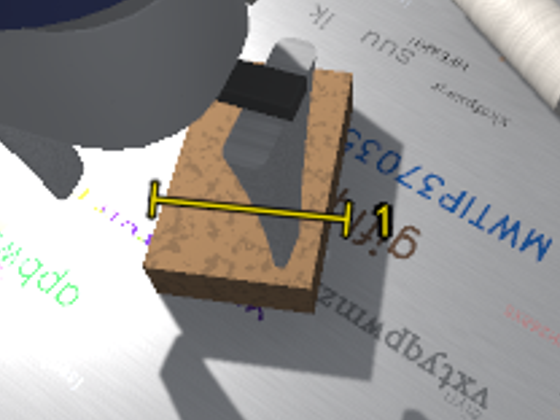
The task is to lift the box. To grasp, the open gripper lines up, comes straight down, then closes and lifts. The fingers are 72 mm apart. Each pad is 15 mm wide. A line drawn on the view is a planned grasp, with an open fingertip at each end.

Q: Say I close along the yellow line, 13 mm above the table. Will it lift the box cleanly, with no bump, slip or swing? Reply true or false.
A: true
